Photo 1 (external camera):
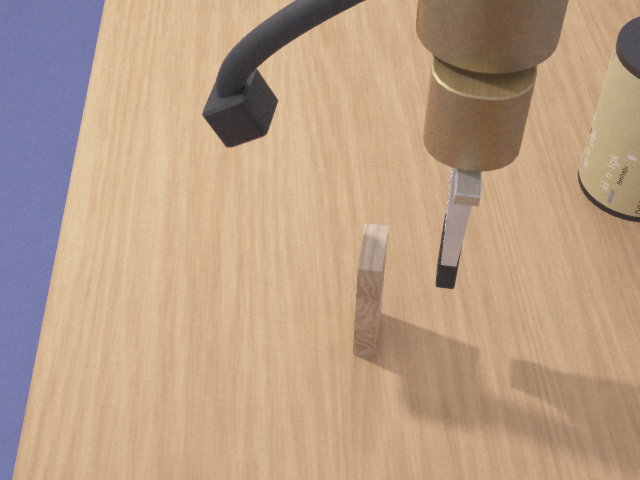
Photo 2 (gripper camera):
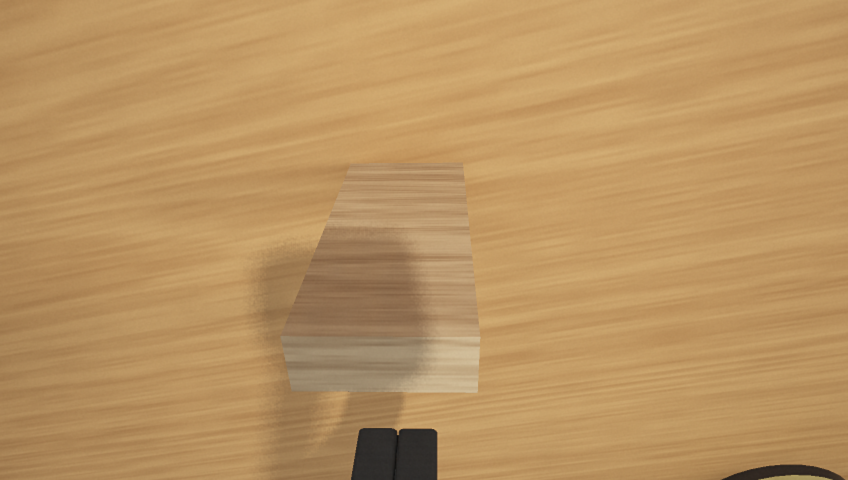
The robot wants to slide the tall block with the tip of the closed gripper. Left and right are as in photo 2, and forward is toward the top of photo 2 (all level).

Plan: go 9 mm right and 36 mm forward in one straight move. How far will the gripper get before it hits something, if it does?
About 30 mm
